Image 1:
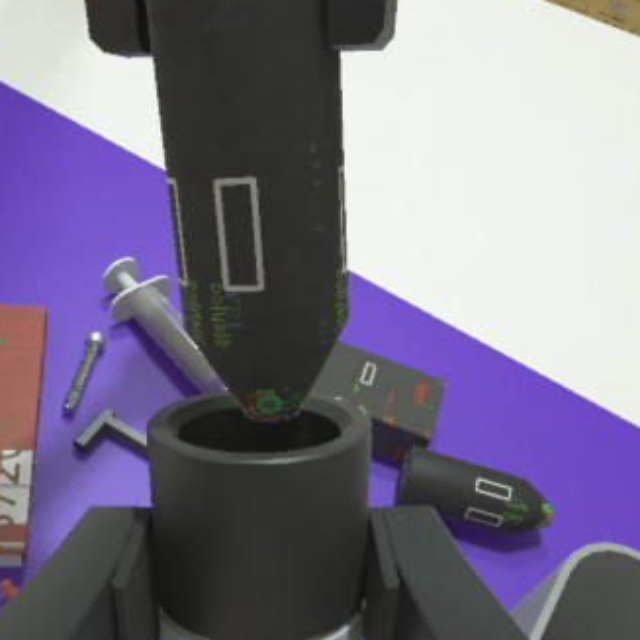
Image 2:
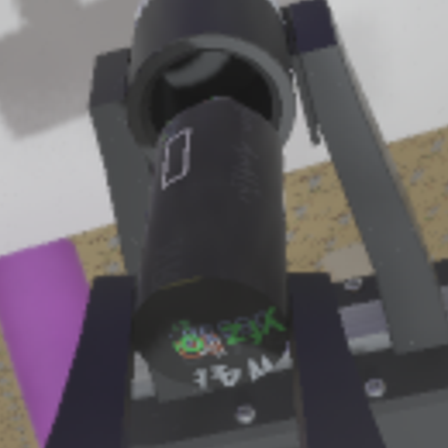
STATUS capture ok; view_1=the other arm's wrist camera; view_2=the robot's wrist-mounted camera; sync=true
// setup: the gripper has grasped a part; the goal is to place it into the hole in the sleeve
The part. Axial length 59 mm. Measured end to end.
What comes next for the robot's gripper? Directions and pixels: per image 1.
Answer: Swing the part's rear end 3° right and 2° to the far side, pivoting on its leading end. Move the part 2 mm left. Then push it straight in.
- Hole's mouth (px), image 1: (259, 419)
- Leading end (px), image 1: (273, 412)
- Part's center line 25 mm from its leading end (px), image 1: (260, 240)
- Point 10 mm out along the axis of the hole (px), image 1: (258, 354)
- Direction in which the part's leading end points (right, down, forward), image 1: [0.06, 0.92, 0.39]
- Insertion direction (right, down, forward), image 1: [0.00, 0.93, 0.36]
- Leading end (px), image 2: (221, 114)
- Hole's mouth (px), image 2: (211, 112)
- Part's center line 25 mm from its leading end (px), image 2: (217, 193)
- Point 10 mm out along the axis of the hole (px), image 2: (211, 140)
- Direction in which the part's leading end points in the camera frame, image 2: [0.04, -0.65, 0.76]
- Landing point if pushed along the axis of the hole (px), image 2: (221, 111)
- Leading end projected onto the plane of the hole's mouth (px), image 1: (273, 420)
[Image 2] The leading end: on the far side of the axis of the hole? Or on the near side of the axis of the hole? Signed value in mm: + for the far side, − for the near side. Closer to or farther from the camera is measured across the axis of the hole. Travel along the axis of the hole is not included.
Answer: 0
